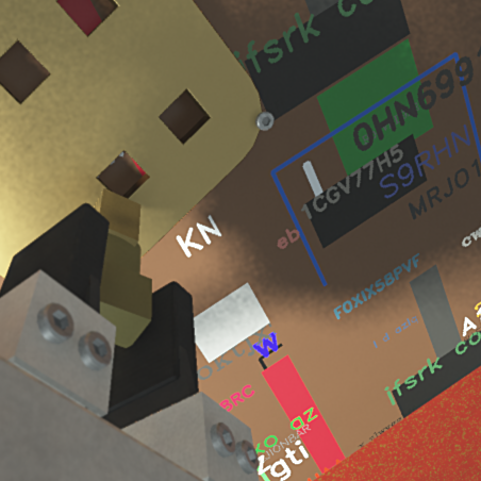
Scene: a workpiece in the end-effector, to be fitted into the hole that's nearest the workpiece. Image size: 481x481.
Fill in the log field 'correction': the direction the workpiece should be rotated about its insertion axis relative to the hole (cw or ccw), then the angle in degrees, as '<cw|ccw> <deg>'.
cw 22
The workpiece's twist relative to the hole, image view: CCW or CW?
CCW
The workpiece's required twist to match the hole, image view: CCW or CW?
CW
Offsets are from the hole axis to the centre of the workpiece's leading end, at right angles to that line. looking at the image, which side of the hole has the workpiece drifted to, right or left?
left
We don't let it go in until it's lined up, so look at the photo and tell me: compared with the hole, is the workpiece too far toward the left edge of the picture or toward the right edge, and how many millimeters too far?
Toward the left edge, 5.9 mm
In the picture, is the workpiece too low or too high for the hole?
It's too low in the picture.
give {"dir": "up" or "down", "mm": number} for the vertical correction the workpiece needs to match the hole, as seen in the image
{"dir": "up", "mm": 6.5}
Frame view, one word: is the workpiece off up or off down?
down
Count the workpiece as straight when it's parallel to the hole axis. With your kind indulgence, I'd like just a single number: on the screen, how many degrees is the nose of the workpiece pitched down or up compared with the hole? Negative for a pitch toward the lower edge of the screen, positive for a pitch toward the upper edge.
+18°
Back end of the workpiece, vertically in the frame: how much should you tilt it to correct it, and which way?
18°, up
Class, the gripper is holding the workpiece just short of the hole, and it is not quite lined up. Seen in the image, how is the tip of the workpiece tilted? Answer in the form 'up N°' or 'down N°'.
up 18°
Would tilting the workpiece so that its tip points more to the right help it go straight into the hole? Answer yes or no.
no
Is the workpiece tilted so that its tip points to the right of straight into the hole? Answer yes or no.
yes
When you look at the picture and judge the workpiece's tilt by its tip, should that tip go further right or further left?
The tip should go further left.
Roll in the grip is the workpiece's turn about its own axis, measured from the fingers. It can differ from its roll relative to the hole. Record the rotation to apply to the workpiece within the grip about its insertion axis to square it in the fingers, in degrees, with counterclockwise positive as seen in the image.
-22°
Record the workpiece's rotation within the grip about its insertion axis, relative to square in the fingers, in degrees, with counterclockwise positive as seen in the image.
+22°
